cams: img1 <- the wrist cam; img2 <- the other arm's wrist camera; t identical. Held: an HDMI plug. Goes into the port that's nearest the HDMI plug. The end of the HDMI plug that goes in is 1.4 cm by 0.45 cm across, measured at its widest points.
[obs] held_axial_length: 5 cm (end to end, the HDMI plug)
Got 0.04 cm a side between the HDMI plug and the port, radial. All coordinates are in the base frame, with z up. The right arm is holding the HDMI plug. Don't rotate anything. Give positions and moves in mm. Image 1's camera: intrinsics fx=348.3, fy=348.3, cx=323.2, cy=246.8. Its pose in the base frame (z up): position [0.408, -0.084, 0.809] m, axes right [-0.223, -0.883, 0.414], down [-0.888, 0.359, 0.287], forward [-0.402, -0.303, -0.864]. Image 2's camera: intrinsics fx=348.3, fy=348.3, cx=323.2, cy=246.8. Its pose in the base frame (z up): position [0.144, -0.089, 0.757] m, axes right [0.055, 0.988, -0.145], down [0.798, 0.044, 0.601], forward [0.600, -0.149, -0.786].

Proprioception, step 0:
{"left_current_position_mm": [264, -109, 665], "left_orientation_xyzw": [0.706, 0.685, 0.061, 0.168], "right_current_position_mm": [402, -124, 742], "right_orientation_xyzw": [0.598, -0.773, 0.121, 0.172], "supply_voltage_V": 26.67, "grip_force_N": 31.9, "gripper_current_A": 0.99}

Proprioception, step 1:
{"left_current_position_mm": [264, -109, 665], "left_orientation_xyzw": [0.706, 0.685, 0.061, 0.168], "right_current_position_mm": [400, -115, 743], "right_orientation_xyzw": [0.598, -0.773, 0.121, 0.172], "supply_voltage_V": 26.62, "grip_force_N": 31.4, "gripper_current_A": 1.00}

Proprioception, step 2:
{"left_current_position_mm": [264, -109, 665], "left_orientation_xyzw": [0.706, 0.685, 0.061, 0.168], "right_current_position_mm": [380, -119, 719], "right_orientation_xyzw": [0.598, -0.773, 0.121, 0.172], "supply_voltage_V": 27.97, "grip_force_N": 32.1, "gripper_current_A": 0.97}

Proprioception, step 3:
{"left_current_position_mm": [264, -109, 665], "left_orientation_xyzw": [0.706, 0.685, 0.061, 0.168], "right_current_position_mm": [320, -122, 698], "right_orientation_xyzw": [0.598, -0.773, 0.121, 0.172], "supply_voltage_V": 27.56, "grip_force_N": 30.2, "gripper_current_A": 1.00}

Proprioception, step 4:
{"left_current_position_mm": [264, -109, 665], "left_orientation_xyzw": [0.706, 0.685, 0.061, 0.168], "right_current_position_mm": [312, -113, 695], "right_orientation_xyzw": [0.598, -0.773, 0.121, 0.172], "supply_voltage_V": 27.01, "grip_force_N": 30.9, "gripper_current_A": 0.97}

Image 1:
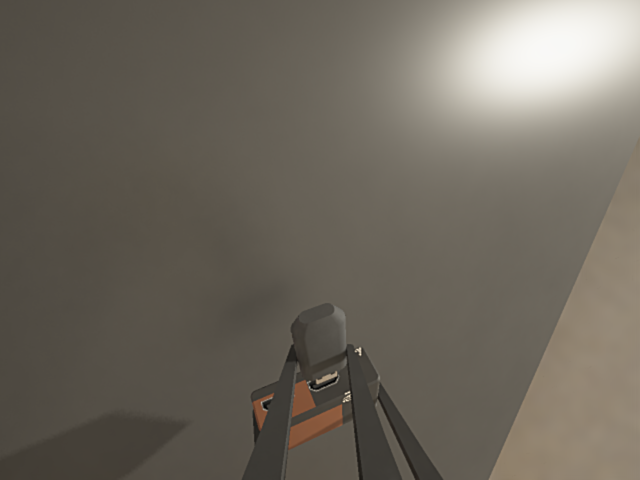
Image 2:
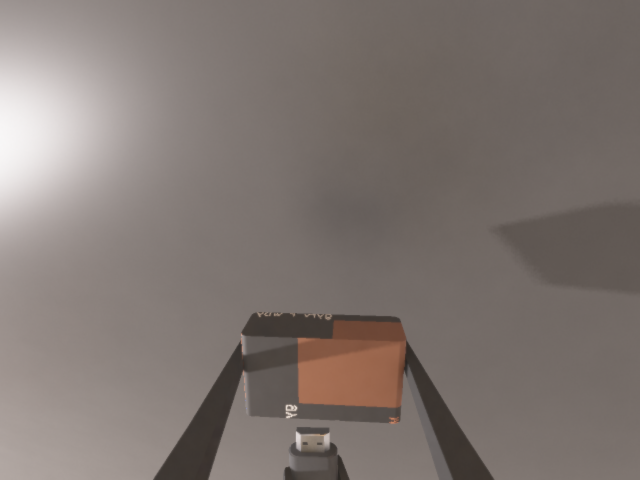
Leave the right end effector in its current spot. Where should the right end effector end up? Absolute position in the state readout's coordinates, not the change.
[312, -113, 695]
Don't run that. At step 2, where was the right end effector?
[380, -119, 719]
